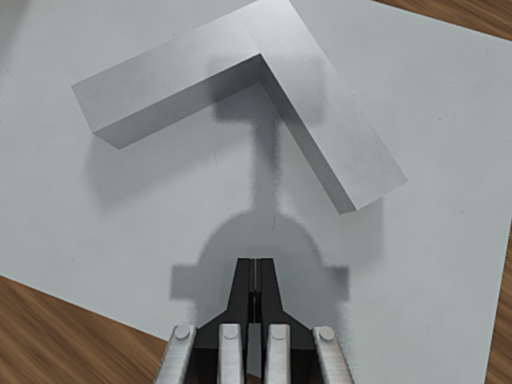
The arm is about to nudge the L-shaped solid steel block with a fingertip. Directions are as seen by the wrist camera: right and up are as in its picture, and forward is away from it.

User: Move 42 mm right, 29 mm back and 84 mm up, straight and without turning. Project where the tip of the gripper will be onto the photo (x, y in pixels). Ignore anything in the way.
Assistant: (371, 66)

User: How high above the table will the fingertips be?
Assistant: 53 mm

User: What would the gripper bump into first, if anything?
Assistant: Nothing
